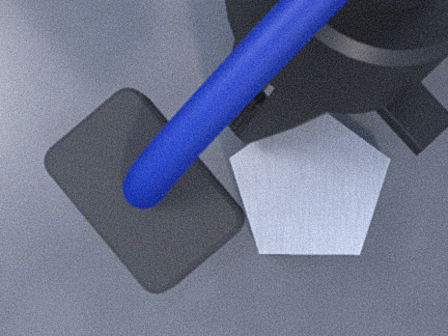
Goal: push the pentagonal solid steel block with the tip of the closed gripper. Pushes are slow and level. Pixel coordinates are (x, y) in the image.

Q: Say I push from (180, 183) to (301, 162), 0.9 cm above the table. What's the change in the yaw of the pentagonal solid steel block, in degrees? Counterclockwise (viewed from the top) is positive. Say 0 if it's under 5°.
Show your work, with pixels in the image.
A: In the image, it goes mostly right.
The center of mass is at (309, 186).
The push's line passes above the center of mass.
Pushing right, above the center of mass, turns it clockwise.
Answer: -28
